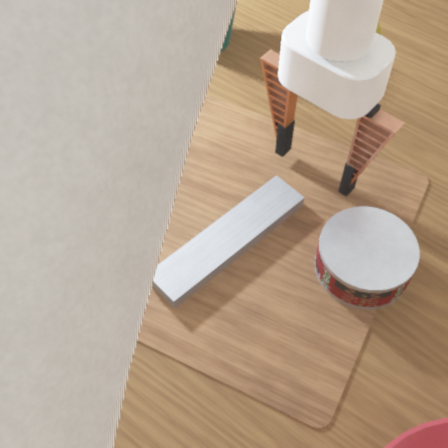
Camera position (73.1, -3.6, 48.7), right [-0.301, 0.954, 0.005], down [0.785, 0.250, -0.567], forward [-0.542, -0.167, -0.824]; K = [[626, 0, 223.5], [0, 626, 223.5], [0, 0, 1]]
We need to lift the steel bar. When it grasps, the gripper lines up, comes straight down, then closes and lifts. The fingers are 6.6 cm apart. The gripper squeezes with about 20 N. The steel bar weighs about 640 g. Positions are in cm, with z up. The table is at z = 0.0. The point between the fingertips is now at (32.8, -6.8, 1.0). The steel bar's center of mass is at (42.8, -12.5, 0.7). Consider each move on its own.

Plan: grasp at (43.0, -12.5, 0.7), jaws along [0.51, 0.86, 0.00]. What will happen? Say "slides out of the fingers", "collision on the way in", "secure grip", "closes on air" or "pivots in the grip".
secure grip

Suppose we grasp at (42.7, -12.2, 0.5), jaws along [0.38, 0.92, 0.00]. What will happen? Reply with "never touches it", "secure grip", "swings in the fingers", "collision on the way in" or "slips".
secure grip

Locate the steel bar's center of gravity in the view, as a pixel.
(228, 238)

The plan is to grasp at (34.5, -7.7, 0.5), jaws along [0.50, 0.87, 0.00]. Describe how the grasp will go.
The fingers miss it, and close on air.

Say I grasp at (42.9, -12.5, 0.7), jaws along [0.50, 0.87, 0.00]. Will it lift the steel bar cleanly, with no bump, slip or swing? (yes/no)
yes

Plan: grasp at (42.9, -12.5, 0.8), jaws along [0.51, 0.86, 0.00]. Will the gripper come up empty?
No
